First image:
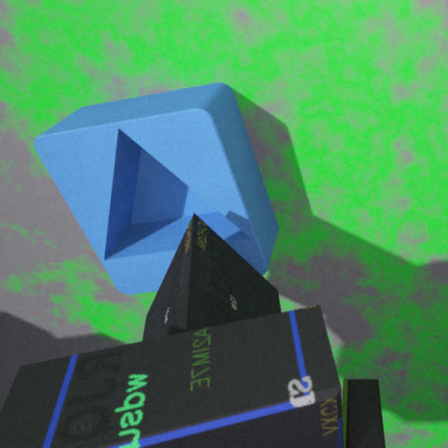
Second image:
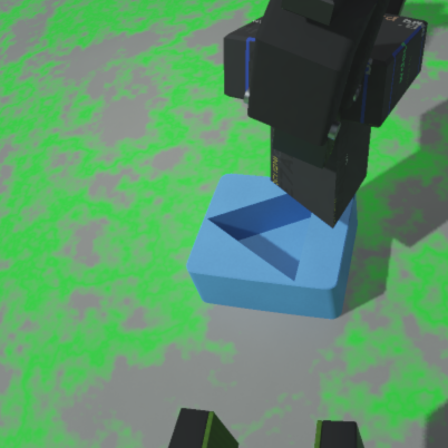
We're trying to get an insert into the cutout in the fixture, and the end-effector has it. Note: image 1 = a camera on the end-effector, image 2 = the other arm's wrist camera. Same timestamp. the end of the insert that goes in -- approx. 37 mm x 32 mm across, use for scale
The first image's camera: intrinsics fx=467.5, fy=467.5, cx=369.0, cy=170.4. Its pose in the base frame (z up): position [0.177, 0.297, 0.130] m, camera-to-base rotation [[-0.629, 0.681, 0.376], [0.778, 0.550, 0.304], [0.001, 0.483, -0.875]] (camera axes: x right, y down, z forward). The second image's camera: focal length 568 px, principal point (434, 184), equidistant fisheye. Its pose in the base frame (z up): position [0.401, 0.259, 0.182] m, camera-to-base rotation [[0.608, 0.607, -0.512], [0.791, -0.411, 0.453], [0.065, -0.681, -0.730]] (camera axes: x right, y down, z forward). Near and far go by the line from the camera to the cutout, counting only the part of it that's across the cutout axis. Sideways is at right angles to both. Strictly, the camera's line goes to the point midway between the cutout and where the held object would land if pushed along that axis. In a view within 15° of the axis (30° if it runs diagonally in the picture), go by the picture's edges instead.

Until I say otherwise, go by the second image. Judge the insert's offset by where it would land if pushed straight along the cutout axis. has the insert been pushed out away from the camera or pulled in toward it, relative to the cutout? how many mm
pushed out away from the camera, 3.6 mm

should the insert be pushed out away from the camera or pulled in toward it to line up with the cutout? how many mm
pulled in toward the camera, 3.6 mm

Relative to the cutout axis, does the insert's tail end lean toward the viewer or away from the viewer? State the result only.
away

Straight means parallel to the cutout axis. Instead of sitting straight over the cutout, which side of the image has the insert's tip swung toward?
Left

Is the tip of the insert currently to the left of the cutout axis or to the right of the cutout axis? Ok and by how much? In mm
right, 20.1 mm

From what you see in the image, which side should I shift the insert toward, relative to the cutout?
The left

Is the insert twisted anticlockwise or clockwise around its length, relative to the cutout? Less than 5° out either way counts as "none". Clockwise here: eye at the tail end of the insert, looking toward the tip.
clockwise

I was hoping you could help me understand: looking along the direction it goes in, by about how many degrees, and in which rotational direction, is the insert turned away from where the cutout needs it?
10.2° clockwise
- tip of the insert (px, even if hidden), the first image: (208, 272)
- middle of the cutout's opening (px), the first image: (159, 212)
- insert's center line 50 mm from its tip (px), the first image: (204, 441)
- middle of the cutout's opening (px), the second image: (272, 225)
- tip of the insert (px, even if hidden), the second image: (323, 196)
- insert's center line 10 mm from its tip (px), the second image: (324, 172)
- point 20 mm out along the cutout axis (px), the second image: (264, 188)
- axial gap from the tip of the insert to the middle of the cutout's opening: 6.9 mm
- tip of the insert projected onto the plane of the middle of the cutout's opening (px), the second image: (324, 208)
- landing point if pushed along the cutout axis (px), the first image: (215, 256)
